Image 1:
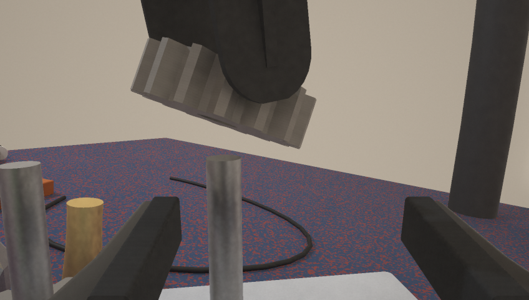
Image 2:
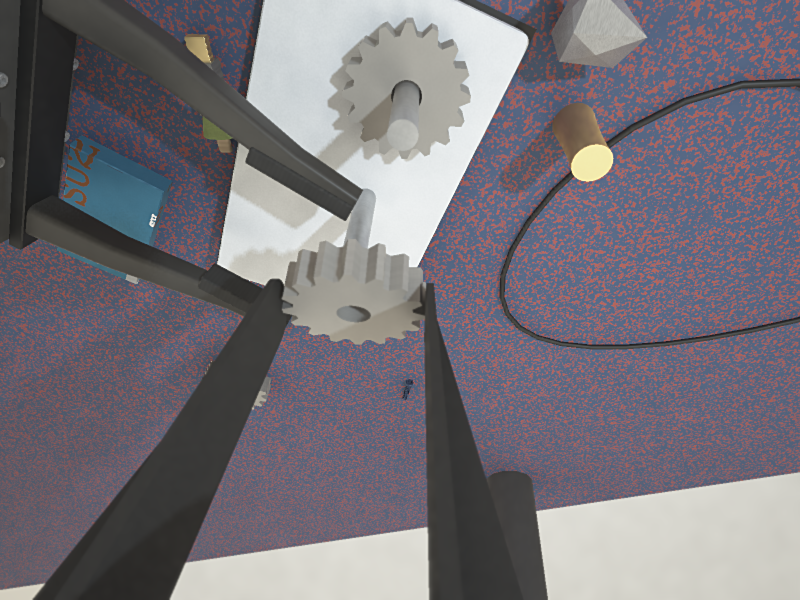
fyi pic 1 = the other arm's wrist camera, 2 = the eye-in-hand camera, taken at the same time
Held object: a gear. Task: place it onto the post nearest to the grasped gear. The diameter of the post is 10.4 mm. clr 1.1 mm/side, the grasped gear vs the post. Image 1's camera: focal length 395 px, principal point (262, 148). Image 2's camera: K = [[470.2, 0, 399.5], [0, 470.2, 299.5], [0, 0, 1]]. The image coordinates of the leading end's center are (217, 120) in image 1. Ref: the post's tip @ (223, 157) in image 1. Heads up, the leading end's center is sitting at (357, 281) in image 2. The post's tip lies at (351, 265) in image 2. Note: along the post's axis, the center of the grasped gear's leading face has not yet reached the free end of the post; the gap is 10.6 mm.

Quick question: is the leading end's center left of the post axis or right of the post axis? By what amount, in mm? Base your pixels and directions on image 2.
3.4 mm right

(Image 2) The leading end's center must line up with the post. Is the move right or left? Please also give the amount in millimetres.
3.4 mm left

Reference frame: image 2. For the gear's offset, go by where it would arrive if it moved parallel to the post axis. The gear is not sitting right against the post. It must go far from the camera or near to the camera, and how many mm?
Far from the camera, by 0.9 mm.

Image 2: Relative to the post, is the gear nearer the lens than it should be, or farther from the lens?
Nearer

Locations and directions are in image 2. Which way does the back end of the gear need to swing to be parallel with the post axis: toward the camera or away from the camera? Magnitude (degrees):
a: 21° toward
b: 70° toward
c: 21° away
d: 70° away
a

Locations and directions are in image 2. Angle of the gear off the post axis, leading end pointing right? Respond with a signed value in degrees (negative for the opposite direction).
-4

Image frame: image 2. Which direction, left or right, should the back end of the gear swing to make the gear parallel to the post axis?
left
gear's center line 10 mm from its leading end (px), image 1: (228, 89)
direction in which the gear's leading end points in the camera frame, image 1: [-0.32, 0.95, -0.02]
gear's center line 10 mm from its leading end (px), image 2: (354, 304)
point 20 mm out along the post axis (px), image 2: (344, 296)
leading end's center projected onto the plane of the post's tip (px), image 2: (360, 265)
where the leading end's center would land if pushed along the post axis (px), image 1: (218, 156)

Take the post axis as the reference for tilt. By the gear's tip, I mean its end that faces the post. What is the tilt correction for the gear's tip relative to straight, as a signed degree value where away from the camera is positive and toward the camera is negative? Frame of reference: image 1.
+8°

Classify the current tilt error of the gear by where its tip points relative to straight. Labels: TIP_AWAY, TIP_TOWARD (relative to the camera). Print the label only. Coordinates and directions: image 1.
TIP_TOWARD

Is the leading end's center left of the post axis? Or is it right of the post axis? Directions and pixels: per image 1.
left

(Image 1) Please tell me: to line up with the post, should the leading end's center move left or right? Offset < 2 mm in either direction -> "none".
none
